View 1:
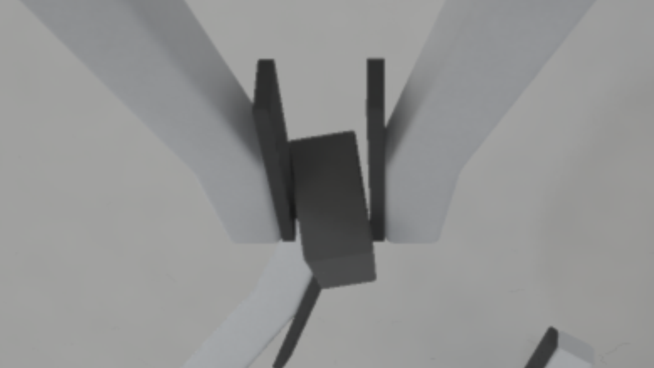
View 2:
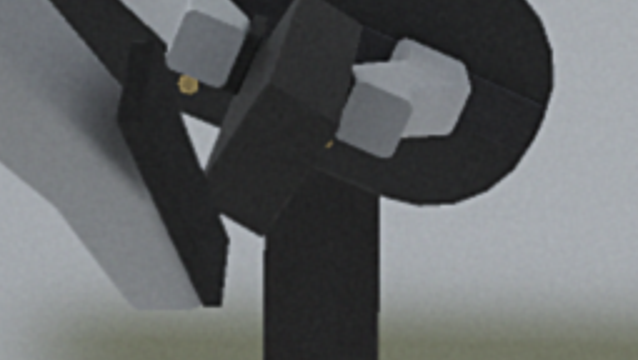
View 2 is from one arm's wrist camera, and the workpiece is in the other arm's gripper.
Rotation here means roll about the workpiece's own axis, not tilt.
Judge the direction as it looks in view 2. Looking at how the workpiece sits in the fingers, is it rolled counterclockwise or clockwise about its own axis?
Clockwise
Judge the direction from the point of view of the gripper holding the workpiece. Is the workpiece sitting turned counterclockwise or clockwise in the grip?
Counterclockwise
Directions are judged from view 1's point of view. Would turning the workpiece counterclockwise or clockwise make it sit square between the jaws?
Clockwise
